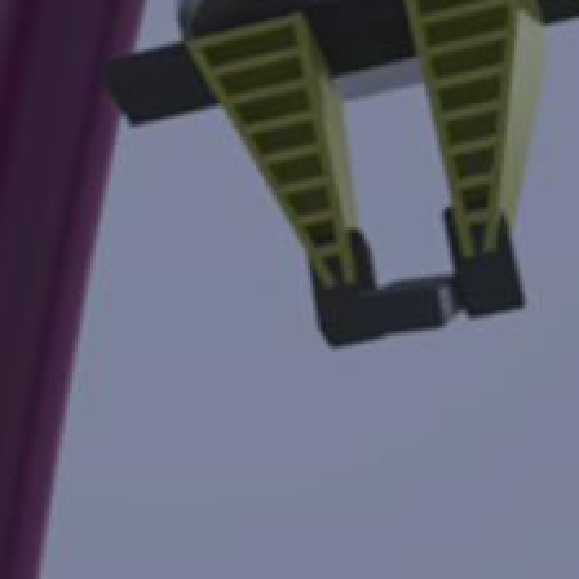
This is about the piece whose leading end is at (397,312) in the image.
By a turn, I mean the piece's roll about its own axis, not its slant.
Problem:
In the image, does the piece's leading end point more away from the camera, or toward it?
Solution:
toward
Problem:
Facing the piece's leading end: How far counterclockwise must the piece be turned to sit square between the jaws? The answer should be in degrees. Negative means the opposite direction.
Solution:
+5
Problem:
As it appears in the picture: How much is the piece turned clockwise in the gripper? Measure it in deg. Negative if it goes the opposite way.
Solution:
+5
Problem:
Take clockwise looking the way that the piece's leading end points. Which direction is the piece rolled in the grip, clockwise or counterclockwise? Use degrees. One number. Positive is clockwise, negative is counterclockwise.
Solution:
-5
